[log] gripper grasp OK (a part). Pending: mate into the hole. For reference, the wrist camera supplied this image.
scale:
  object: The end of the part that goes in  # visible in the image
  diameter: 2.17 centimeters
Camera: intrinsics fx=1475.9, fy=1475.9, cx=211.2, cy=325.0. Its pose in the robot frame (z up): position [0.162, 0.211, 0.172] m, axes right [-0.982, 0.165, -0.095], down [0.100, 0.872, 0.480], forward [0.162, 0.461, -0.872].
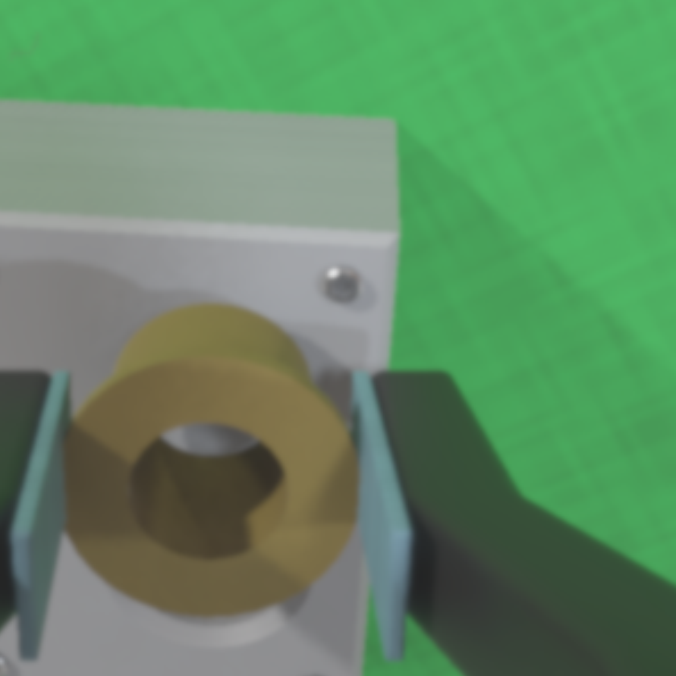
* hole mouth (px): [205, 563]
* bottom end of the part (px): [212, 394]
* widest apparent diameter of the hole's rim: 186 px
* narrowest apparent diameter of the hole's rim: 147 px
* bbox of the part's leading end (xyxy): [111, 303, 312, 479]
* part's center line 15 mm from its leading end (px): [209, 467]
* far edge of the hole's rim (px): [193, 634]
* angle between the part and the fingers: 6 degrees
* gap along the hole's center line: 4.0 mm

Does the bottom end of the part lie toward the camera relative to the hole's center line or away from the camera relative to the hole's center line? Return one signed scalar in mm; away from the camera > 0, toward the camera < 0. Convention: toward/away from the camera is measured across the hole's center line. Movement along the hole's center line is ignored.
-25.8

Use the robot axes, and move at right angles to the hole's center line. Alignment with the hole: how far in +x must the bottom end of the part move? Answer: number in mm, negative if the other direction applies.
+5.4

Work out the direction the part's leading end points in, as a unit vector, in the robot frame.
[0.08, 0.03, -1.00]

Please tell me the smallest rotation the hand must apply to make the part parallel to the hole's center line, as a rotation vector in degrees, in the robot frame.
[-2, 5, 0]

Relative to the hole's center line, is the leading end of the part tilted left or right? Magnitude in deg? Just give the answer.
left, 4 degrees

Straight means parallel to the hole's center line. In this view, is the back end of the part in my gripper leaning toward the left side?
No

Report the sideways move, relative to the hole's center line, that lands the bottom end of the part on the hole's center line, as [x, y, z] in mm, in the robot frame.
[5.4, 25.3, 0.0]
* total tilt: 5 degrees
